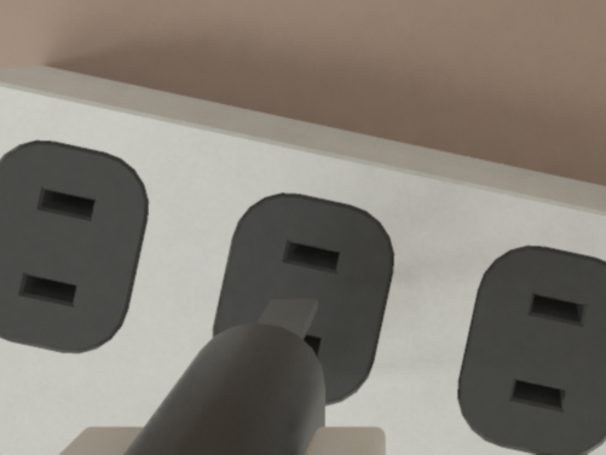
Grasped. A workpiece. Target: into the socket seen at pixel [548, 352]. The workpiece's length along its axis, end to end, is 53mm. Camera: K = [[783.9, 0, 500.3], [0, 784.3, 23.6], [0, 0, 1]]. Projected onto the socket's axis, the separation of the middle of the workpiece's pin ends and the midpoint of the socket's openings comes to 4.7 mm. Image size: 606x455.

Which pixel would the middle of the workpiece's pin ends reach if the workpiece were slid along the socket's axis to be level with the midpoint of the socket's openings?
[303, 334]
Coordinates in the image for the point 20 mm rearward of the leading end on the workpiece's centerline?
[256, 429]
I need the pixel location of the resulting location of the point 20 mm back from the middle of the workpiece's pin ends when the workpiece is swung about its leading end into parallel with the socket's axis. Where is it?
[249, 421]
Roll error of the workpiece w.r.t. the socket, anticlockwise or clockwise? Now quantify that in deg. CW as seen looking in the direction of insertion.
anticlockwise, 12 degrees
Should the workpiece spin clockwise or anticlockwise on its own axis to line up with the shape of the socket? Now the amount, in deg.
clockwise, 12 degrees
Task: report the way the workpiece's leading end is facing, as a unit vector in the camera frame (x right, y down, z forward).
[-0.04, -0.05, 1.00]
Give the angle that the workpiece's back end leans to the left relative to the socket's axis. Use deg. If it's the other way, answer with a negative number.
-3
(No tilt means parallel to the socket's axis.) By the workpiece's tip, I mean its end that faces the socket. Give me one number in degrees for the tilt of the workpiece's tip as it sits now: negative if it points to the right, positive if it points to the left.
+3°
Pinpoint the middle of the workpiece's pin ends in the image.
[295, 348]
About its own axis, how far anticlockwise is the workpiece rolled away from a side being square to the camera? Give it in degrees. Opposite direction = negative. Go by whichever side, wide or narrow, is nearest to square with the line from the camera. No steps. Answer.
+25
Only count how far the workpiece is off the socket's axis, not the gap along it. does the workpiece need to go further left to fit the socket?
no
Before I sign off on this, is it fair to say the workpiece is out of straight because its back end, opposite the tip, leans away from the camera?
Yes
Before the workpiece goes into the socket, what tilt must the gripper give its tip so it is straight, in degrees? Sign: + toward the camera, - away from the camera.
-2°
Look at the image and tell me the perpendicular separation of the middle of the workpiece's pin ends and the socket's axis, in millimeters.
35.6 mm
